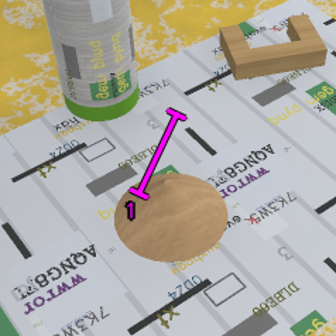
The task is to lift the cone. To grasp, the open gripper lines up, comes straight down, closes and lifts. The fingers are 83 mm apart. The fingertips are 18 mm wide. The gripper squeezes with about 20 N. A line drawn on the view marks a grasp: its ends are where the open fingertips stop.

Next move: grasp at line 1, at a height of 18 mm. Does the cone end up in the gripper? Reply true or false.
false
